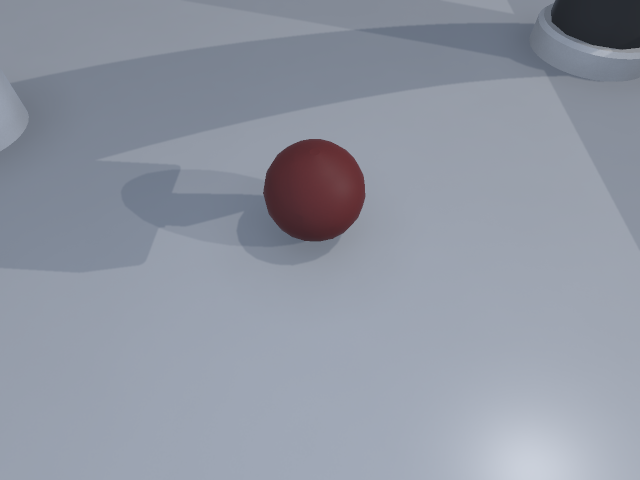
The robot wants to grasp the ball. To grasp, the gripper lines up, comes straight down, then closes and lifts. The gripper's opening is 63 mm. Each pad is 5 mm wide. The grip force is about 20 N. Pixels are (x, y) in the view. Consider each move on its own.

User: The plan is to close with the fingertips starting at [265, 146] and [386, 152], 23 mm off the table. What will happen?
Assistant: The fingers miss it, and close on air.

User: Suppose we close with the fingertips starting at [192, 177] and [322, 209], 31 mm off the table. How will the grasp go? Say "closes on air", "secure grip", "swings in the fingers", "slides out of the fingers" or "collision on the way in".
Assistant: collision on the way in

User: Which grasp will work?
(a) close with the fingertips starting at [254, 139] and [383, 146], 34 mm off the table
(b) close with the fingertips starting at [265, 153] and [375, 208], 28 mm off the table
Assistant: (b)
